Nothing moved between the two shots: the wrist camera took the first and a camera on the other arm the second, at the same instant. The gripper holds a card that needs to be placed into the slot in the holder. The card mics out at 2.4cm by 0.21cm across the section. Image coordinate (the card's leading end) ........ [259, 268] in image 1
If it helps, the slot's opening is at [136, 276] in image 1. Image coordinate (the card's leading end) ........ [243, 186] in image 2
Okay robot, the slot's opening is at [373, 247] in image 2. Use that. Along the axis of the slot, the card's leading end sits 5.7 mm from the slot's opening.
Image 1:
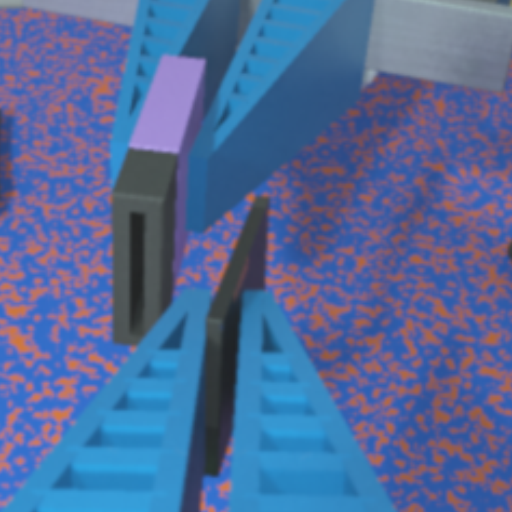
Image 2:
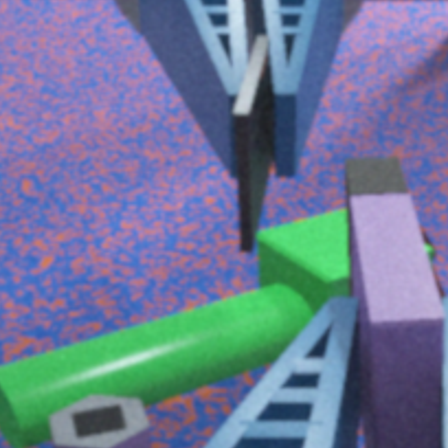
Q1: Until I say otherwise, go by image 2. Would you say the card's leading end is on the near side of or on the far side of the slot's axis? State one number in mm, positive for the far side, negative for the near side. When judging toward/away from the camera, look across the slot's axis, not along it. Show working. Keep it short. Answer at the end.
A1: Image 2: leading end at [243, 186], slot at [373, 247]
Image 1: leading end at [259, 268], slot at [136, 276]
Let g be the gap along the axis, d the offset away from image 2's camera, and s the offset to the right in image 2
s ≈ -18.9 mm
In image 2 it looks 12.7 mm out along the axis: 0.45 g - 0.89 d - 0.12 s = 12.7
In image 1 it looks -6.2 mm out along the axis: 0.63 g + 0.76 d + 0.16 s = -6.2
Solving: g = 5.7 mm, d = -8.9 mm
Answer: -8.9

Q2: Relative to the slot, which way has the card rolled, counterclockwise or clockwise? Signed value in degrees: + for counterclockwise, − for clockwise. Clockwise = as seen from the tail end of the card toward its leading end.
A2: +3

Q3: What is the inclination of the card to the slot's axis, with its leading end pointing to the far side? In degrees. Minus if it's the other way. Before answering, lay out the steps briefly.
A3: Leading end at [243, 186]
30 mm back along its center line: [264, 105]
If it were straight, that would be at [247, 120]
The difference has a component of 14.6 px to the near side
At about 5.45 px/mm, that's 14.6 / 5.45 = 2.7 mm
Its tail end leans asin(2.7 / 30) = 5° that way, so its leading end points to the far side
Answer: +5

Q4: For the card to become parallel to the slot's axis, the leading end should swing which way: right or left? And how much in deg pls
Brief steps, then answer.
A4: Leading end at [243, 186]
30 mm back along its center line: [264, 105]
If it were straight, that would be at [247, 120]
The difference has a component of 17.9 px right
At about 5.73 px/mm, that's 17.9 / 5.73 = 3.1 mm
Its tail end leans asin(3.1 / 30) = 6° that way, so its leading end points left
Answer: 6° right
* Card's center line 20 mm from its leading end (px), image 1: [232, 345]
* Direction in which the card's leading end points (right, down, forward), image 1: [0.14, -0.50, 0.85]
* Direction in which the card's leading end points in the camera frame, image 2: [0.02, 0.54, -0.84]
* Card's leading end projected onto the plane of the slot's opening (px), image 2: [242, 201]
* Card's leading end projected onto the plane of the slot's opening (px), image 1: [262, 245]
